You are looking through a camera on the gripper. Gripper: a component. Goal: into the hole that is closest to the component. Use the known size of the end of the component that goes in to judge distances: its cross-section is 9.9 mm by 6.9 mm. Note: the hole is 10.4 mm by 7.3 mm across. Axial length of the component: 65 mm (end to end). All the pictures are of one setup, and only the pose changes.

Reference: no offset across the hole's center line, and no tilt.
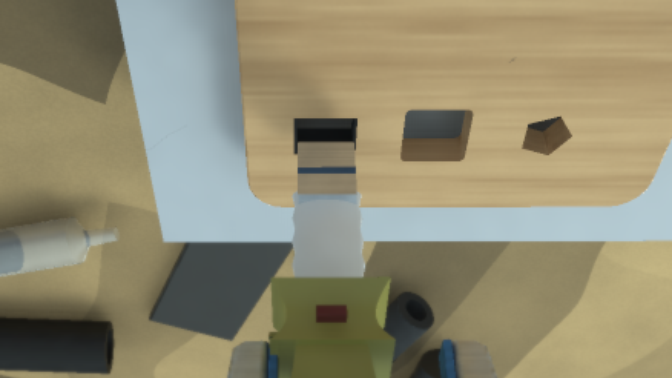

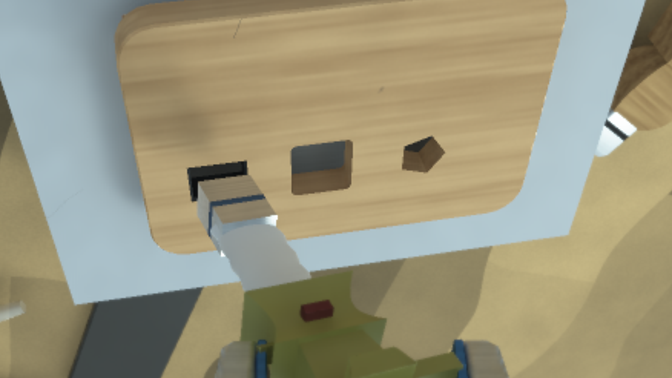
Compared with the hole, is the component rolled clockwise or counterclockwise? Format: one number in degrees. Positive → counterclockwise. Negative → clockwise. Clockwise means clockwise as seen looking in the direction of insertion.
-9
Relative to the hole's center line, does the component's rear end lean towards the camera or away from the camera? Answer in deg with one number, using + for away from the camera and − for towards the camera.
-3
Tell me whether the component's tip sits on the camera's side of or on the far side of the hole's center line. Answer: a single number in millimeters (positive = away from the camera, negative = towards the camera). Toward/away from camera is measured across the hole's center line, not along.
-4.9
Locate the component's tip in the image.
x=222, y=193
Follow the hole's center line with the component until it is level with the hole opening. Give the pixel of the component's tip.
x=216, y=161
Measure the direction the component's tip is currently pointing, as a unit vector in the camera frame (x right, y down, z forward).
[-0.41, -0.69, 0.60]

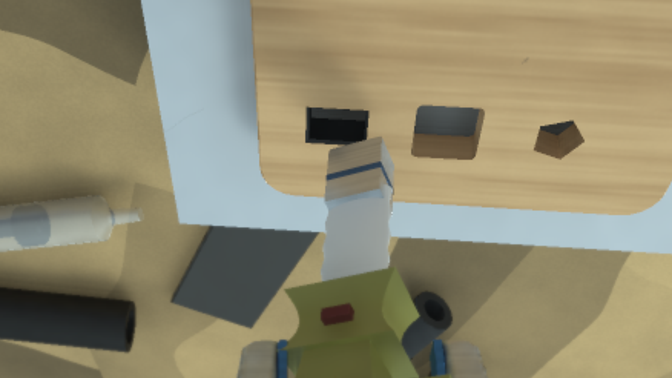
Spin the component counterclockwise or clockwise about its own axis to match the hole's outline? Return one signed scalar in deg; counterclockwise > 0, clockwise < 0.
-23
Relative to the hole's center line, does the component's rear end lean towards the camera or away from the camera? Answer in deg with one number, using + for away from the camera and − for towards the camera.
0
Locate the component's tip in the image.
x=361, y=156
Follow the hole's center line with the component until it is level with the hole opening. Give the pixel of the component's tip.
x=363, y=128
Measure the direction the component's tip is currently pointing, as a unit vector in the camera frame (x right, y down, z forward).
[0.08, -0.84, 0.54]

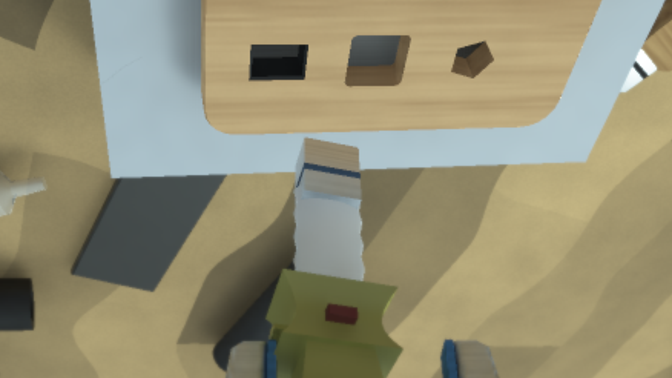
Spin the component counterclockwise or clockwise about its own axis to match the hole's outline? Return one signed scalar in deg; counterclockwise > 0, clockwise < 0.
8
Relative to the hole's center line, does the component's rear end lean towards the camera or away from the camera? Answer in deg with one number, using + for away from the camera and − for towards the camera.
-2
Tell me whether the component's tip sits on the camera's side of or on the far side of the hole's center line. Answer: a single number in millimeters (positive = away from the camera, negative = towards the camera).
-1.2
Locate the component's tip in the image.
x=326, y=155
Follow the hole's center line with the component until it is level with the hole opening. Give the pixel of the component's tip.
x=302, y=51
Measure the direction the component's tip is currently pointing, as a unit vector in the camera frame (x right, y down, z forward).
[-0.01, -0.84, 0.55]

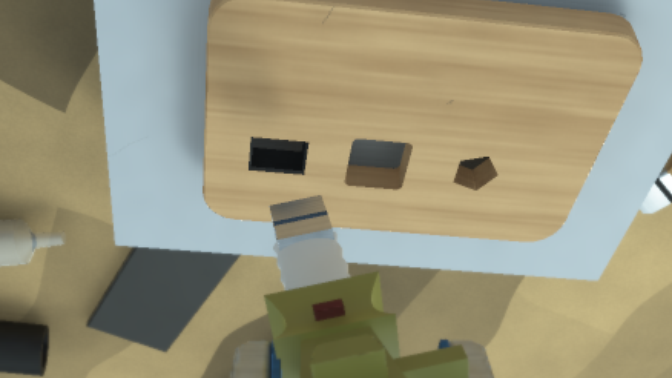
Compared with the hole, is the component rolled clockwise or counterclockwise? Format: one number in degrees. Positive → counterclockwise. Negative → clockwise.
14
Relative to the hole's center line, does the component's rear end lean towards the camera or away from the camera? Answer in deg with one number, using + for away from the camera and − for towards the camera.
-15
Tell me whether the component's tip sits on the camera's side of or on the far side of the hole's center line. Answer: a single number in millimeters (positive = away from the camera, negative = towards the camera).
0.9
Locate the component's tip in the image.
x=297, y=215
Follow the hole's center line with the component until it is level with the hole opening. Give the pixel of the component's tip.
x=297, y=160
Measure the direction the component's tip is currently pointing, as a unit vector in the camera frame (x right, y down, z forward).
[-0.15, -0.63, 0.77]
